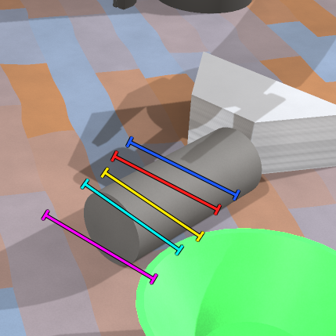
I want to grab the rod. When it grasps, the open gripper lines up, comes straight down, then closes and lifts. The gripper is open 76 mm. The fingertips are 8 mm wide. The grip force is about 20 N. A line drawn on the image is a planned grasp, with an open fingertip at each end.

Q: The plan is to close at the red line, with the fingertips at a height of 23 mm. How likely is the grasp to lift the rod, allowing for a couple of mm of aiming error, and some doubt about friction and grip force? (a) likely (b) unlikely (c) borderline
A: a
